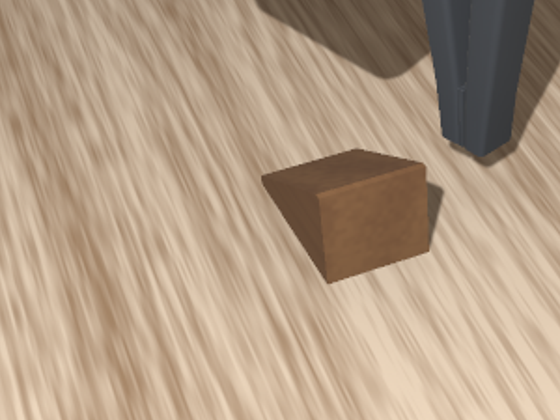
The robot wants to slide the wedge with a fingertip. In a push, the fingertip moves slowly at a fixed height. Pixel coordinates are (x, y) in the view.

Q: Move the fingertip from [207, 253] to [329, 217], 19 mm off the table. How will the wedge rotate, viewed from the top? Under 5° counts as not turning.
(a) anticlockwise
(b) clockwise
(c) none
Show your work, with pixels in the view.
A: In the view, it goes mostly right.
The center of mass is at [350, 201]. Projected to the push's height, it's at [347, 172].
The push's line passes below the center of mass.
Pushing right, below the center of mass, turns it counterclockwise.
Answer: a
